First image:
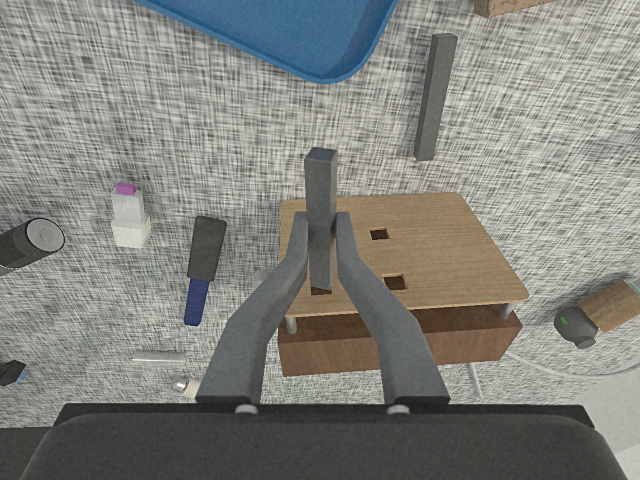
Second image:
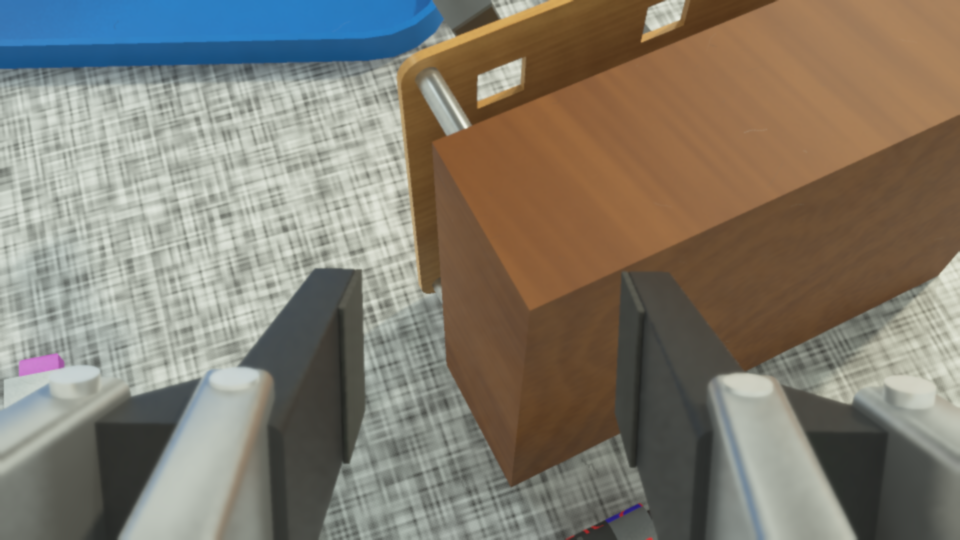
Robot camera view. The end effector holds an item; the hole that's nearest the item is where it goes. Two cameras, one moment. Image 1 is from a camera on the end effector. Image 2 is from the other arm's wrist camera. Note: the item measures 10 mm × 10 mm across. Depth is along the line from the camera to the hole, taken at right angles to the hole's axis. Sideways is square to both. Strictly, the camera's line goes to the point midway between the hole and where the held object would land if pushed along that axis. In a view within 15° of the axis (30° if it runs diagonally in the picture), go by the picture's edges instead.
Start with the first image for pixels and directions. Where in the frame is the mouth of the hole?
(320, 286)
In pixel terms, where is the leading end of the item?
(322, 281)
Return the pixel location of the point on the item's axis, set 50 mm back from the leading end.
(321, 198)
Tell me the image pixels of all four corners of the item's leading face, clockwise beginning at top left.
(316, 273), (333, 276), (329, 290), (311, 286)
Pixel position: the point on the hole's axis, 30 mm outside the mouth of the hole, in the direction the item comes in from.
(320, 244)
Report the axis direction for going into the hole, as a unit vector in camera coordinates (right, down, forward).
[0.00, 0.75, 0.67]
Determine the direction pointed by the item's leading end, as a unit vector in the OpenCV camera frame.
[0.01, 0.75, 0.66]
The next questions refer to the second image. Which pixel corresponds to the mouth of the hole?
(496, 76)
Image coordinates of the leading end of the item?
(480, 30)
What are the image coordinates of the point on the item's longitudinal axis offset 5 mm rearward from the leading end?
(469, 13)
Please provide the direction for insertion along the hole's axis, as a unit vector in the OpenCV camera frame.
[0.45, 0.79, -0.42]
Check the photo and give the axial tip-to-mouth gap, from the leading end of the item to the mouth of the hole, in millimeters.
9.0 mm
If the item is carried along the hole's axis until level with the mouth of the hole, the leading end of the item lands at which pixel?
(500, 60)
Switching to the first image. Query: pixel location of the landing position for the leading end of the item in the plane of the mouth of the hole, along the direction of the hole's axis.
(322, 292)
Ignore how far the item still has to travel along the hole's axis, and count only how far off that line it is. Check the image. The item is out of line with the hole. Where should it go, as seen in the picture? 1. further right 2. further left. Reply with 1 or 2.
2
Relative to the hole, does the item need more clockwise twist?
No.
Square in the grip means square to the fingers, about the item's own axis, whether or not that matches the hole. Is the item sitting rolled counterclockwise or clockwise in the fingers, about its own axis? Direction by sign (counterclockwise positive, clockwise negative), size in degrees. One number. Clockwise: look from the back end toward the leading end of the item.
-16
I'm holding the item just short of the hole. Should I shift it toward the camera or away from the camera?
I should shift it away from the camera.
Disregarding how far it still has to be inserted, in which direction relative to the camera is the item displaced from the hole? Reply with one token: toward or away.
toward
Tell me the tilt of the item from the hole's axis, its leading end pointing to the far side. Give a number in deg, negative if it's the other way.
0
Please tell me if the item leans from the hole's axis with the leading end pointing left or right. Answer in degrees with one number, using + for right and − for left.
0
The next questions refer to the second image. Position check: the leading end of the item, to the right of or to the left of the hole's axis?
right
